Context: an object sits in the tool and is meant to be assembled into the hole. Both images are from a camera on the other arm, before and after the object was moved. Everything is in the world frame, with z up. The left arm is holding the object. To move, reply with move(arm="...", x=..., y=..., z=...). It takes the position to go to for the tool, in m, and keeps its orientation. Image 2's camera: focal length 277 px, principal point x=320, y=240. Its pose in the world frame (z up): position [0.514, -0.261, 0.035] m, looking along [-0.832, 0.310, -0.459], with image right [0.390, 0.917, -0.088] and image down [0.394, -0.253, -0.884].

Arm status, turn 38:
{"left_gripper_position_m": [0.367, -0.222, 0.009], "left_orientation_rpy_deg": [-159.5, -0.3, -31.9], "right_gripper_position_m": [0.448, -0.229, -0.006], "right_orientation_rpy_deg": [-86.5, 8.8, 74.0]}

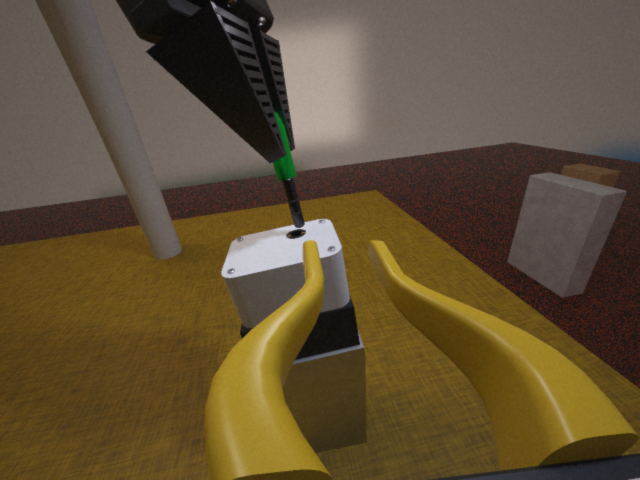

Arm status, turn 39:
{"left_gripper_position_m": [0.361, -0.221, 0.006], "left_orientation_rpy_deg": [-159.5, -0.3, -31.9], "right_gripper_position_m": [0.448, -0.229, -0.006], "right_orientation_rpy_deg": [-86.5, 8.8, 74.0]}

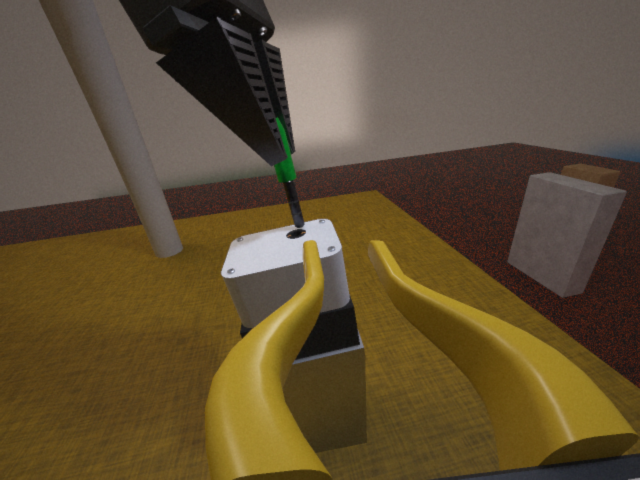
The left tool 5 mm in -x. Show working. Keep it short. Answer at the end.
Now at [0.361, -0.221, 0.006]
Move by [-0.005, 0.000, 0.000]
x: 0.361 - 0.005 = 0.356
y: -0.221 + 0.000 = -0.221
z: 0.006 + 0.000 = 0.006
Answer: move(arm="left", x=0.356, y=-0.221, z=0.006)
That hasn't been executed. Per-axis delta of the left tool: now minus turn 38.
[-0.006, 0.001, -0.003]
